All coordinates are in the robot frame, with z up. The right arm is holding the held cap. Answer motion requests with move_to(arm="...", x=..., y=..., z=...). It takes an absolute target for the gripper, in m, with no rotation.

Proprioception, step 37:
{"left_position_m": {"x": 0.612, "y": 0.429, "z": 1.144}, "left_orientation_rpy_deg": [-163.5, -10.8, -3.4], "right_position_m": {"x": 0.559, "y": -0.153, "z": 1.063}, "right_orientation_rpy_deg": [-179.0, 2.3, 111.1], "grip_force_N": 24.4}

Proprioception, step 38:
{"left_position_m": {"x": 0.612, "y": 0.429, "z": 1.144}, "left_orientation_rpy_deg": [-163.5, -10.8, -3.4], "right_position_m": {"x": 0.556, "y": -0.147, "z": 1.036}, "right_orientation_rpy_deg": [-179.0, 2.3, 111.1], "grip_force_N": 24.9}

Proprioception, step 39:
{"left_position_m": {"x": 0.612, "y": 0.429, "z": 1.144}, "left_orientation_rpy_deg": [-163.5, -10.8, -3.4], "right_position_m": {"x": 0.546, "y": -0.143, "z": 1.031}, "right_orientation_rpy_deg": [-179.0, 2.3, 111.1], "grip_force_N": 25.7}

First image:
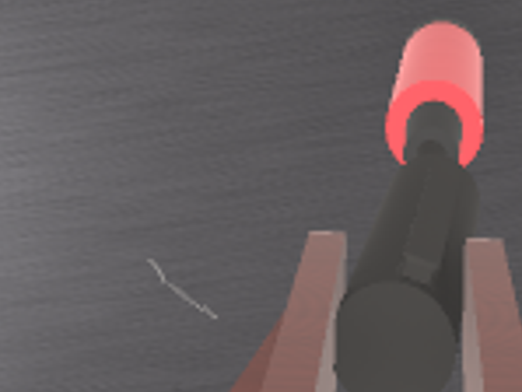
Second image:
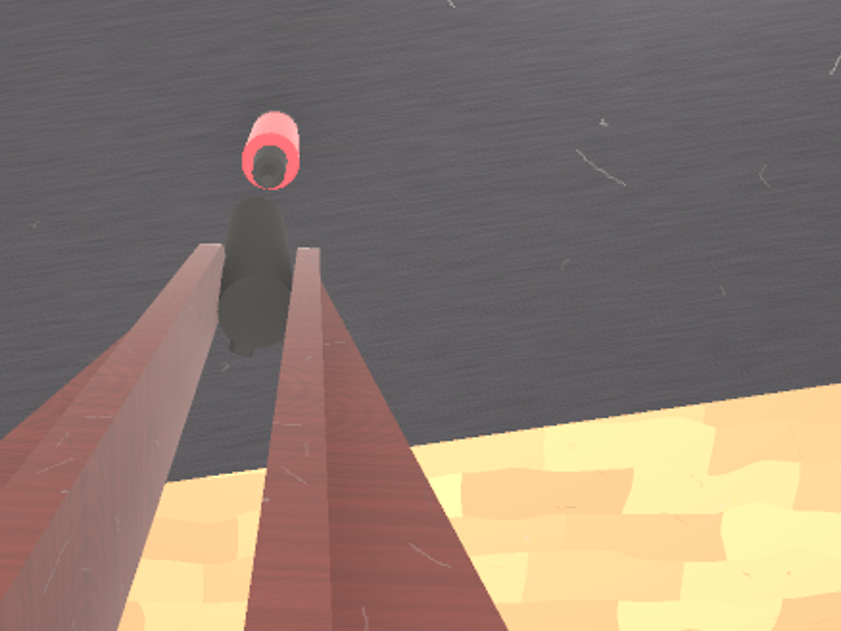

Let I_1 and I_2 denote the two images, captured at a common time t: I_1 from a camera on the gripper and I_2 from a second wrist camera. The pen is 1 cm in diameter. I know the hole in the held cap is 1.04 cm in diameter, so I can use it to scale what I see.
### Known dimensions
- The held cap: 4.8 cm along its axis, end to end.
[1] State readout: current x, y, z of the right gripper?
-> {"x": 0.546, "y": -0.143, "z": 1.031}
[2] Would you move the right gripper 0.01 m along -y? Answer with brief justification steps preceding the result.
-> Now at {"x": 0.546, "y": -0.143, "z": 1.031}
Move by {"x": 0.000, "y": -0.010, "z": 0.000}
x: 0.546 + 0.000 = 0.546
y: -0.143 - 0.010 = -0.153
z: 1.031 + 0.000 = 1.031
Answer: move_to(arm="right", x=0.546, y=-0.153, z=1.031)
